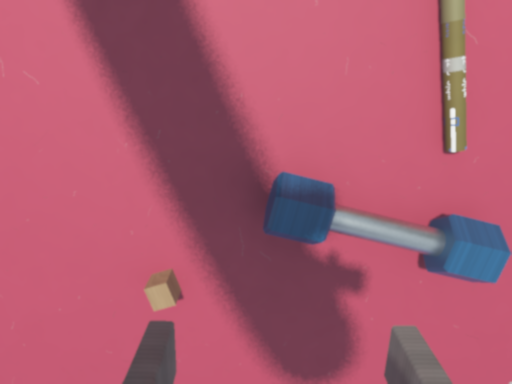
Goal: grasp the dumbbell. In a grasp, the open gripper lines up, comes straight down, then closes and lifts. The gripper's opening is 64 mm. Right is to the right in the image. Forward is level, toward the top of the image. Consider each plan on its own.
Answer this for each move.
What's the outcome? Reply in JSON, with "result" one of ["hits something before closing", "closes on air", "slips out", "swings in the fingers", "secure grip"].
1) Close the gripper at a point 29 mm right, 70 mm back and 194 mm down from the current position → {"result": "closes on air"}
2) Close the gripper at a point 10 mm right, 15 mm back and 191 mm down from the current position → {"result": "hits something before closing"}
